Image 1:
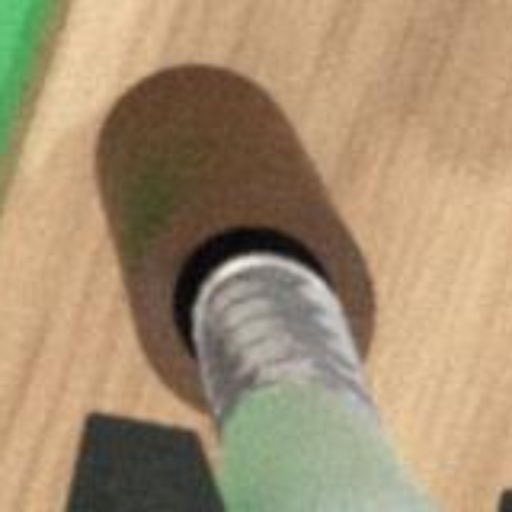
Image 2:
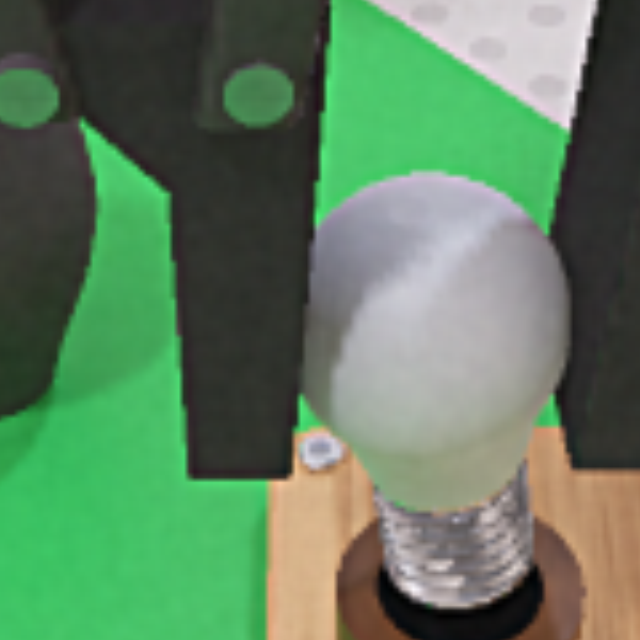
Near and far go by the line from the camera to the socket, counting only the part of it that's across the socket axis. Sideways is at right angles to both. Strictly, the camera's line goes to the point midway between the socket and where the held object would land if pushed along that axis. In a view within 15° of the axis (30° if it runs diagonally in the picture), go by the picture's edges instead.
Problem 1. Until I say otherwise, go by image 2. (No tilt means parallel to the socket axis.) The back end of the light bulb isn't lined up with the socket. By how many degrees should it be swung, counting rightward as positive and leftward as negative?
+8°

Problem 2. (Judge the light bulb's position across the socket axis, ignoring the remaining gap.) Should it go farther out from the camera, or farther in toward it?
Farther in toward the camera, 1.1 mm.

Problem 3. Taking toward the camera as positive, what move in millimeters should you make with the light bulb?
1.1 mm
